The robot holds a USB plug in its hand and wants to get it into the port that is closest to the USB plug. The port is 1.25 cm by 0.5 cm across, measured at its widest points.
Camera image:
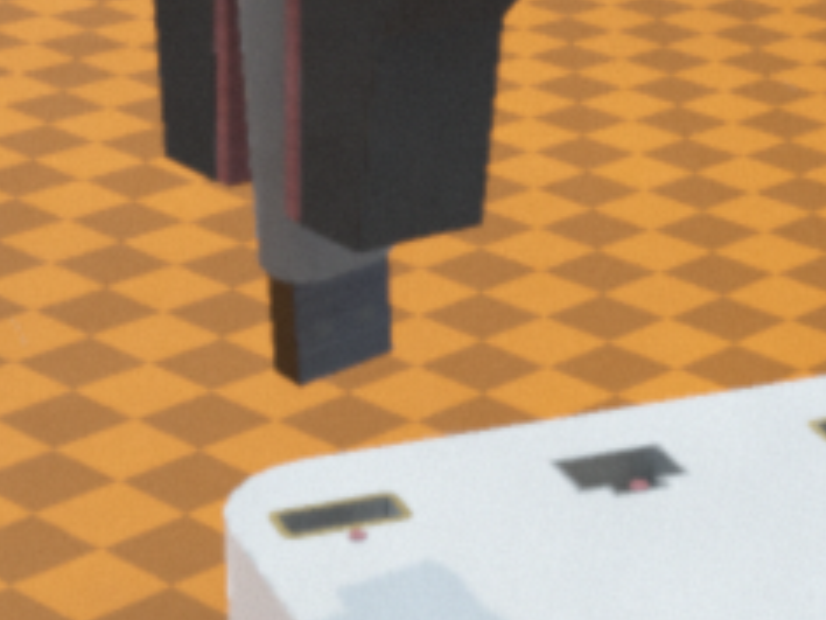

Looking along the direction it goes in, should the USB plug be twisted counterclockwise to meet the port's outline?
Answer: No.
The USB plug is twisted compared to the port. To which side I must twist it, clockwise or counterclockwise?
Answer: Clockwise
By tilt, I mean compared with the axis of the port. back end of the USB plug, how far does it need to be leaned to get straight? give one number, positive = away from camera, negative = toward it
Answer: +5°
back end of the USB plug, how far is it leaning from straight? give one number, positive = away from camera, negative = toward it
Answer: -5°
